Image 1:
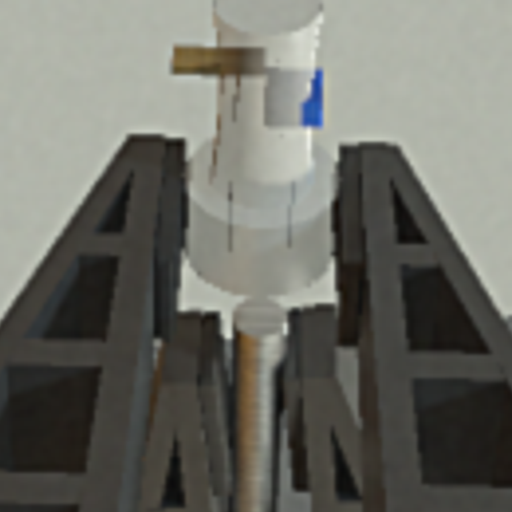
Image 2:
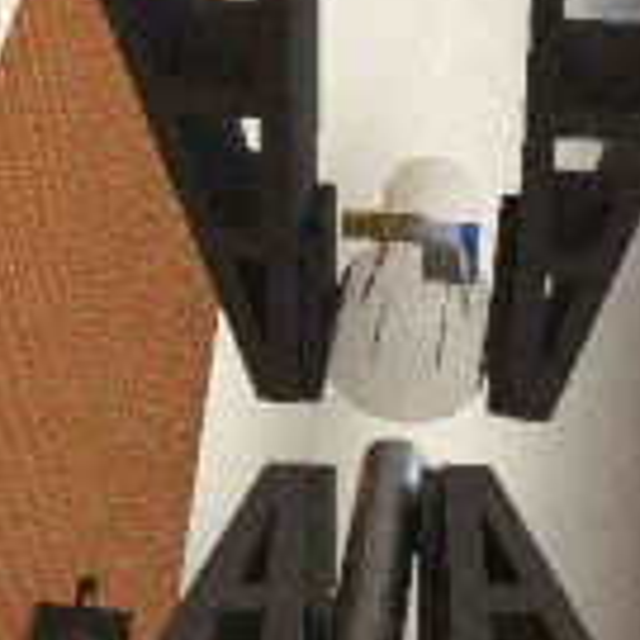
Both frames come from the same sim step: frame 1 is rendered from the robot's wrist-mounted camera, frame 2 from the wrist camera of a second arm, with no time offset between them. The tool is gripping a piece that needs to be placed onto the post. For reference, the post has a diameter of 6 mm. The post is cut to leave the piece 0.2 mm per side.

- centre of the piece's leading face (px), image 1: (259, 245)
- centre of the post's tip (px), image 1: (259, 316)
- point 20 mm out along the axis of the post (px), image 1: (265, 174)
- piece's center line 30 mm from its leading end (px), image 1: (267, 5)
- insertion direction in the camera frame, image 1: [-0.03, 0.87, 0.49]
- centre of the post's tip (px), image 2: (394, 464)
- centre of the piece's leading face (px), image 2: (405, 358)
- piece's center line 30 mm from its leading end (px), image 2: (432, 198)
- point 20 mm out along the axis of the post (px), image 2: (415, 337)
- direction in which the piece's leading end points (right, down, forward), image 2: [-0.09, 0.47, -0.88]
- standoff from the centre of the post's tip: 13 mm
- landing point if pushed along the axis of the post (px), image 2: (391, 440)
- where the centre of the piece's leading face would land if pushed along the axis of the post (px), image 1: (256, 334)
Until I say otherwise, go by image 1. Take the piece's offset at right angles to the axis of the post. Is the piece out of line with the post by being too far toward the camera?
Yes
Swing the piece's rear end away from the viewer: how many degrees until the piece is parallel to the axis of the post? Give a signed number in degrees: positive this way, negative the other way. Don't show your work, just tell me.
0
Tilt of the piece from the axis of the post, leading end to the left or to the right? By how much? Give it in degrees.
0 degrees
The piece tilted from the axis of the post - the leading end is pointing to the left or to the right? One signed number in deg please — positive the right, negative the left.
0
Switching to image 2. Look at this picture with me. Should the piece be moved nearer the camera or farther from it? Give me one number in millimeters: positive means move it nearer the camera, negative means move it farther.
-3 mm
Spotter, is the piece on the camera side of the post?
Yes
